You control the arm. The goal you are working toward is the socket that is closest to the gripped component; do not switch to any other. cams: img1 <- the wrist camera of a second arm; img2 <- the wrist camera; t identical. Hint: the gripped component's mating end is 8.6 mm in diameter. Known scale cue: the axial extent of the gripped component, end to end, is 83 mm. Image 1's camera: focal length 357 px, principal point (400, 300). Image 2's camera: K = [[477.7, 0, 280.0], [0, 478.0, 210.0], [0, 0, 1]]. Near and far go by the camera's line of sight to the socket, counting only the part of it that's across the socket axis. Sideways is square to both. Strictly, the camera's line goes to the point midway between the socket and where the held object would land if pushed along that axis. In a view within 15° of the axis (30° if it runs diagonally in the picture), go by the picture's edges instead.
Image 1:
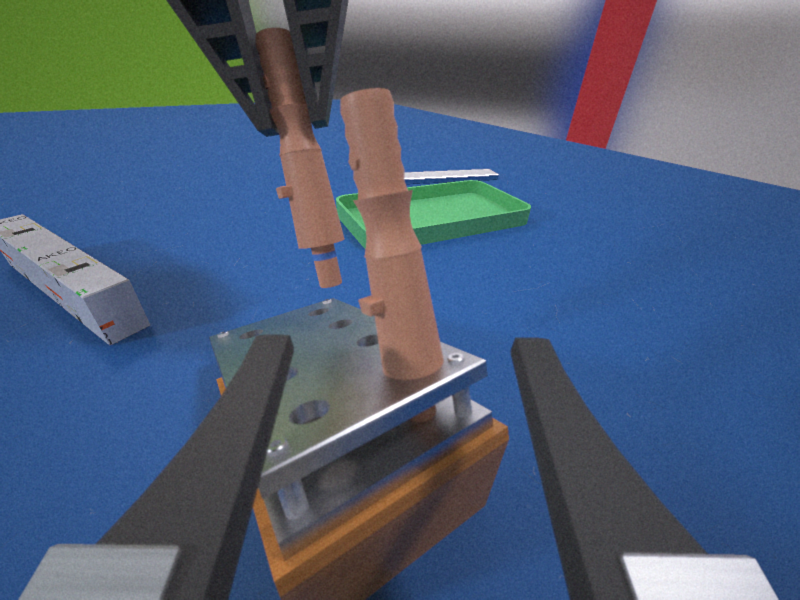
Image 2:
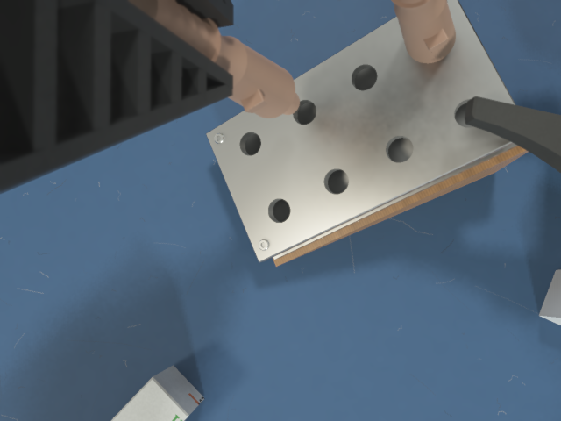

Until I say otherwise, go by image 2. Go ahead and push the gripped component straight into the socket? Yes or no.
Yes. It's lined up and straight, so guide it straight in.
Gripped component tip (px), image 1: (331, 284)
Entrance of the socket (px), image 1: (340, 324)
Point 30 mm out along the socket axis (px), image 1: (323, 249)
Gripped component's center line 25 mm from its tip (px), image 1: (316, 219)
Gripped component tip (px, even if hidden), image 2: (288, 103)
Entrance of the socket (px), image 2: (304, 112)
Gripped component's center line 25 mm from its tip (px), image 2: (259, 85)
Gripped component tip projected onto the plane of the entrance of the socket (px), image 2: (304, 112)
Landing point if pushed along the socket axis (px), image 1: (340, 324)
